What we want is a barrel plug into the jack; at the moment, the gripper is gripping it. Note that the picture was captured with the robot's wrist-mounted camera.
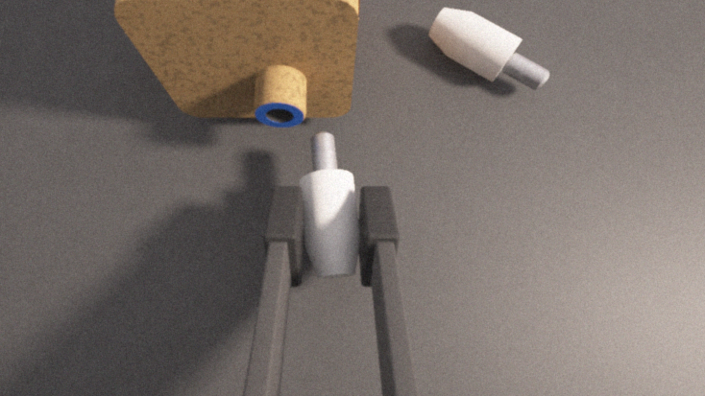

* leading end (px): (321, 135)
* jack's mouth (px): (279, 115)
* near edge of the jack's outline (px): (279, 108)
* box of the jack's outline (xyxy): [265, 108, 293, 122]
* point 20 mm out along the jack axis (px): (275, 205)
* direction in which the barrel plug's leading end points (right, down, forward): [-0.10, -0.96, 0.28]
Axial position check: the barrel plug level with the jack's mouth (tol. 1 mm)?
yes
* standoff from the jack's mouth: 0.3 mm
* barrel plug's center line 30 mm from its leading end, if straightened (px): (320, 264)
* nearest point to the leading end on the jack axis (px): (279, 117)
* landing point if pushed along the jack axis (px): (321, 134)
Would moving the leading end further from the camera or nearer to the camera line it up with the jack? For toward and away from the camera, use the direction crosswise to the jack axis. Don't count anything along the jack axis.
nearer
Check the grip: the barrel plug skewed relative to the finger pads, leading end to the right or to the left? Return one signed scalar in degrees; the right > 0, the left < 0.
-6
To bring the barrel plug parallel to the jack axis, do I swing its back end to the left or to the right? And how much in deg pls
left, 6°
